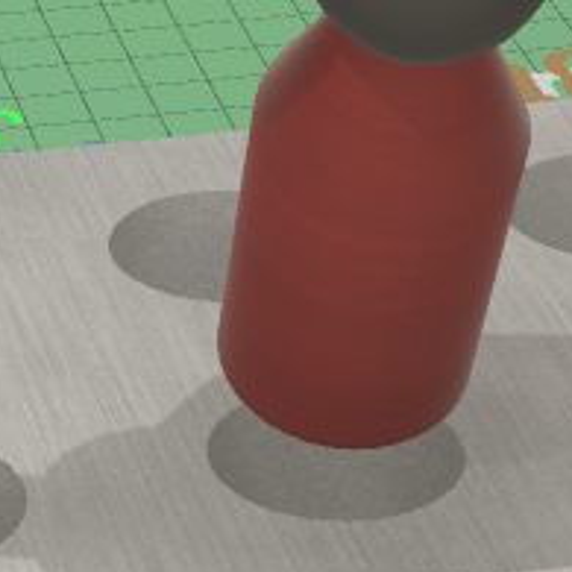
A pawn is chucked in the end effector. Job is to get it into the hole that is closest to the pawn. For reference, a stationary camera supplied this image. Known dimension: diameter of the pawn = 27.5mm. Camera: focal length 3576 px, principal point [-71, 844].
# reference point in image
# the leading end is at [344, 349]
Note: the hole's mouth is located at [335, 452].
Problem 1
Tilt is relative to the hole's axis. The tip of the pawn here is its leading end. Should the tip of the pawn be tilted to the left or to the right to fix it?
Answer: The tip should be tilted to the right.
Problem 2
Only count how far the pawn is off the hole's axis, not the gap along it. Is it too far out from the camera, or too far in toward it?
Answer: Too far out from the camera, 5.6 mm.
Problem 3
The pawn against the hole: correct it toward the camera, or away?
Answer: toward the camera
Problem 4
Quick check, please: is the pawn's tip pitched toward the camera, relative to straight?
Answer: No
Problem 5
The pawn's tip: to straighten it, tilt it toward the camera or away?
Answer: Toward, by 21°.
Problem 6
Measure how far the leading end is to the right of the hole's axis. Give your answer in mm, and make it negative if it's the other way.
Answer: 0.2
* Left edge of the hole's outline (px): [206, 445]
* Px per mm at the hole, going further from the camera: 4.8
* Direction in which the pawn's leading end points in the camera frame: [-0.03, 0.51, 0.86]
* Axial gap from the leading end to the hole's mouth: 9.4 mm
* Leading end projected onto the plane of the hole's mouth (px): [339, 425]
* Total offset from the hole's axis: 5.6 mm
